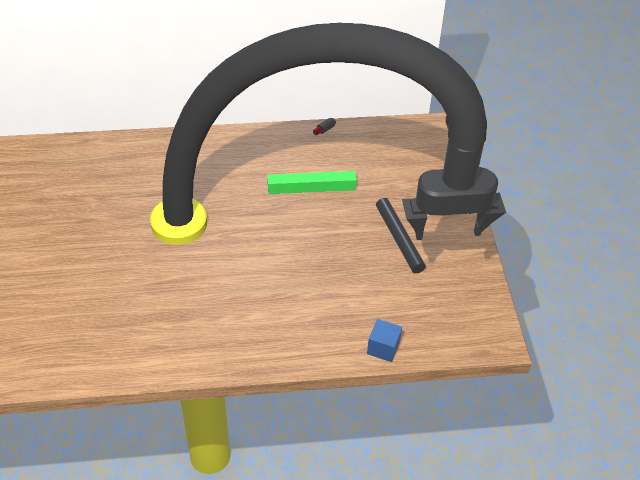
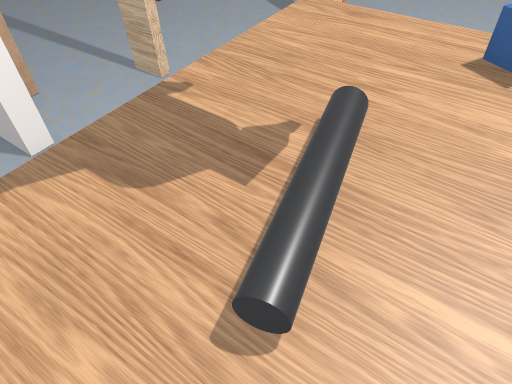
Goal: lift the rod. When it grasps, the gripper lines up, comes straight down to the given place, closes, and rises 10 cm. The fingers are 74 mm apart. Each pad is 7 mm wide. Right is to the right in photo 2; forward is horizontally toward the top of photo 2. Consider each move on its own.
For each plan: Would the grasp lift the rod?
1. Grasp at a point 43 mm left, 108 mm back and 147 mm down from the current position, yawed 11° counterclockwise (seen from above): Yes
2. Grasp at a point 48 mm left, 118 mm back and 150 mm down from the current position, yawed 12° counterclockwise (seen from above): Yes
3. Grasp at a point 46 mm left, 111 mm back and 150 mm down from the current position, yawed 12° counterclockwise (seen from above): Yes
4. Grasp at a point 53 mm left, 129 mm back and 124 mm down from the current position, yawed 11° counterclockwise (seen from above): No
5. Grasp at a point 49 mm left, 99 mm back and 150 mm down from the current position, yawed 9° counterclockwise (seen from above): Yes
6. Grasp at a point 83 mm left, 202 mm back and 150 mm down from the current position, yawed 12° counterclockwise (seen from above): No
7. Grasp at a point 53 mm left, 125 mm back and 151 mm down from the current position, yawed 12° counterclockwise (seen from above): Yes
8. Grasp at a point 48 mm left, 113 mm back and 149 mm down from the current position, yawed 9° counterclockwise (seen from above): Yes
